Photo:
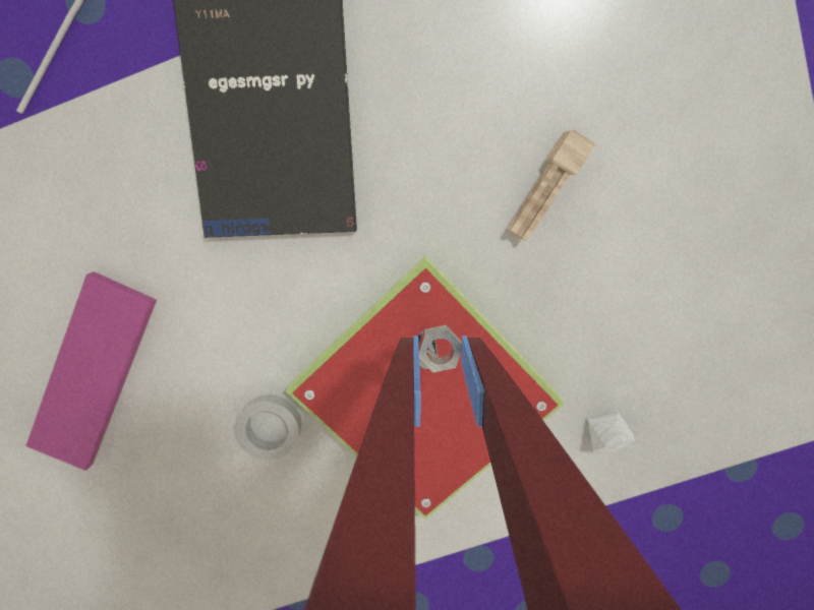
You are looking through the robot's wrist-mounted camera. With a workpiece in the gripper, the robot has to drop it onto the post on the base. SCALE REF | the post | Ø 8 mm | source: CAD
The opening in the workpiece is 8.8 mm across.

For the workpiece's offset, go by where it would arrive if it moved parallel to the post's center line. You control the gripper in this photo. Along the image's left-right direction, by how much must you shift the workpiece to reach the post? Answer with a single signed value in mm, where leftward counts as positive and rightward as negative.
+4.5 mm
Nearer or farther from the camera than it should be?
nearer
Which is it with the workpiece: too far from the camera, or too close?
Too close to the camera, 13.2 mm.
